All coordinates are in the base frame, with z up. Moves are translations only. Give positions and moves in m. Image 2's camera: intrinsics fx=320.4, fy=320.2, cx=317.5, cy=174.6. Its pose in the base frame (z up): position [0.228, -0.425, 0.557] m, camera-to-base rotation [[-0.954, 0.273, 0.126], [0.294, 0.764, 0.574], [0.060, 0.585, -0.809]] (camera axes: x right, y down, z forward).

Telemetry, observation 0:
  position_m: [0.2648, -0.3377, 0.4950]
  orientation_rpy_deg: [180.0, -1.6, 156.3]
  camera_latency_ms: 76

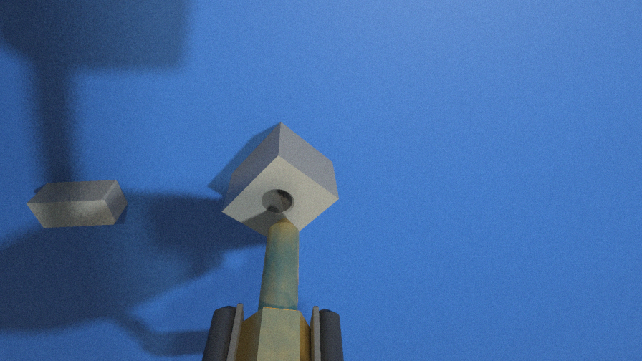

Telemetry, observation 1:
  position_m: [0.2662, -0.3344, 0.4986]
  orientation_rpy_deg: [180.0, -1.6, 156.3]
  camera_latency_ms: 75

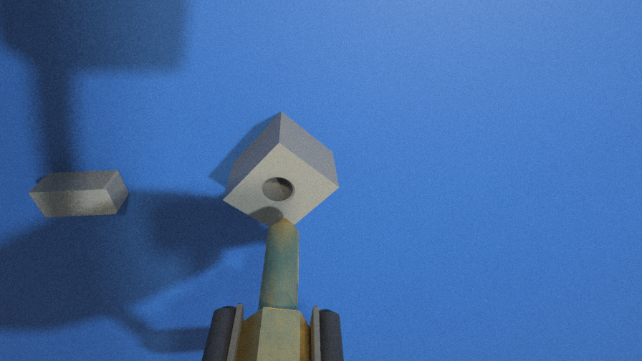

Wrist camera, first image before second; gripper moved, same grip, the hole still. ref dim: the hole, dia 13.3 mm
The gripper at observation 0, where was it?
[0.2648, -0.3377, 0.4950]
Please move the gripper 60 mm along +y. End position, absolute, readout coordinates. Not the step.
[0.2662, -0.2744, 0.4986]
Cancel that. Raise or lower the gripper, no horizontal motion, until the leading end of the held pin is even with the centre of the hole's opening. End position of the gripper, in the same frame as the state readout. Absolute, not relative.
[0.2662, -0.3344, 0.4916]
